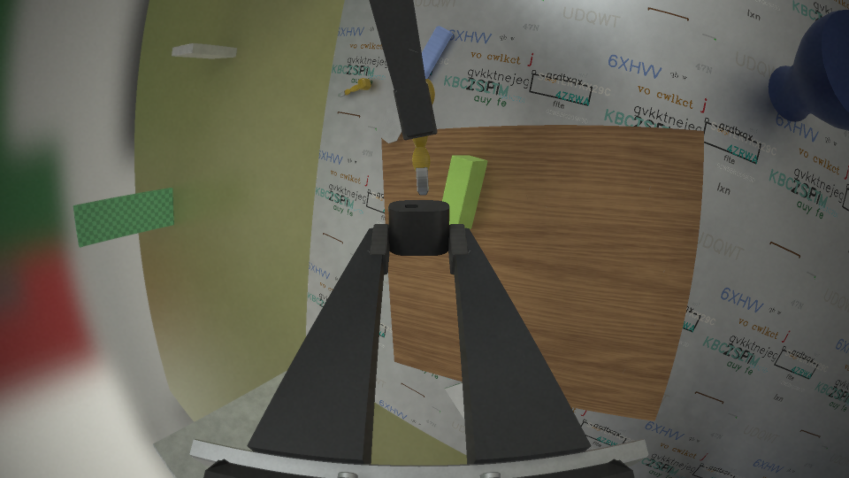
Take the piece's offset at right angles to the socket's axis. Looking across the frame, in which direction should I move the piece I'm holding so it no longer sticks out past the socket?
To the left.
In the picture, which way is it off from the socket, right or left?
right
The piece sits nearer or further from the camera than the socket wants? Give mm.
Nearer, 3.2 mm.
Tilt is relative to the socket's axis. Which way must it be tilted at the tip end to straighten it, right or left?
left
